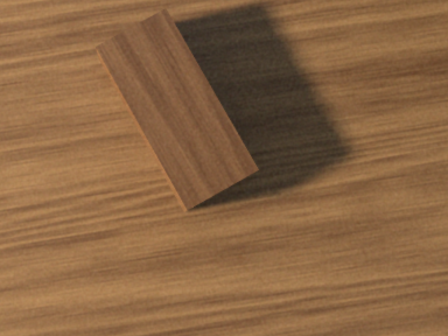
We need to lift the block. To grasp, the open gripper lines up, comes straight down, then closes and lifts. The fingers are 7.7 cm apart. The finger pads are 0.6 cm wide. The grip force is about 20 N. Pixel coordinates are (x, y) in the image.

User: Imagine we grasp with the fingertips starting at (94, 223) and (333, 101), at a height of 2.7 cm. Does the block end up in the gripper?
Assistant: No.
